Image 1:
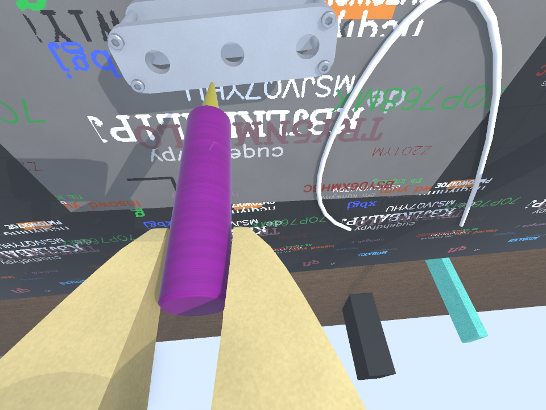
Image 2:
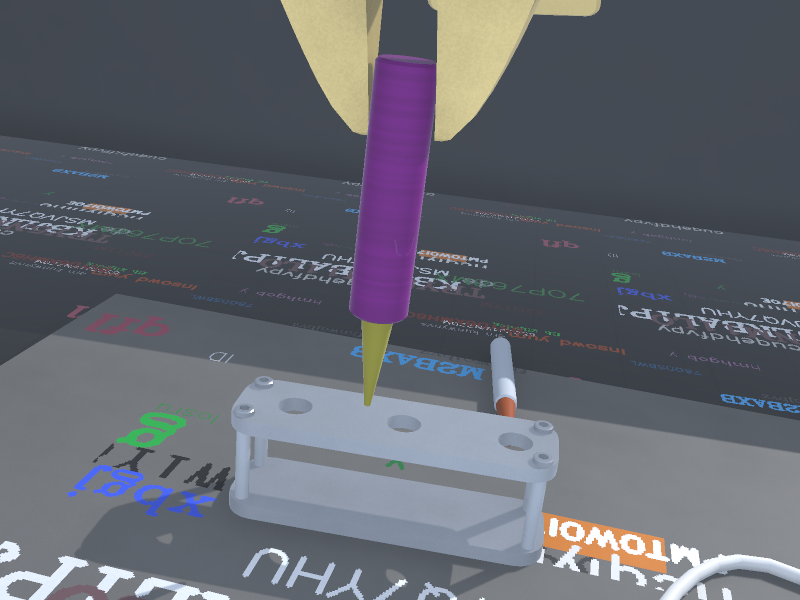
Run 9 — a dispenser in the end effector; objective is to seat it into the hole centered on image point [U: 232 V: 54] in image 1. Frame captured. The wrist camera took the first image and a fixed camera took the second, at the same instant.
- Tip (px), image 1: [212, 83]
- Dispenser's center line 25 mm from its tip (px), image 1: [210, 112]
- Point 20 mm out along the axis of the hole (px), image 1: [231, 74]
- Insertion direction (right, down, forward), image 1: [-0.07, -0.80, 0.60]
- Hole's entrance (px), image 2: [404, 423]
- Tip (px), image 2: [367, 404]
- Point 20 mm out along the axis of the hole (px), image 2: [409, 371]
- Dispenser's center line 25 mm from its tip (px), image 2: [375, 336]
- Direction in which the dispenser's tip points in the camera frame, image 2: [-0.12, 0.92, 0.36]
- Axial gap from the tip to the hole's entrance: 9.8 mm
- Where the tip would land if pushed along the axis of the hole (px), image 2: [364, 430]
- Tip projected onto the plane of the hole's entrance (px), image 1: [213, 74]

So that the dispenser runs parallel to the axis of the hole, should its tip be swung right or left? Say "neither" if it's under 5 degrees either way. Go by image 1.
neither

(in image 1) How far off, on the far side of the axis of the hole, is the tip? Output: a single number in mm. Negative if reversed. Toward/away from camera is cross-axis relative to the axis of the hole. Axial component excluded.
12.1

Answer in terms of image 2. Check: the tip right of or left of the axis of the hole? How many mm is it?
13.1 mm left

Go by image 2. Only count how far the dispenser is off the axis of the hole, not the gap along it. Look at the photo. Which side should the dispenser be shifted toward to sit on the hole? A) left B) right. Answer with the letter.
B
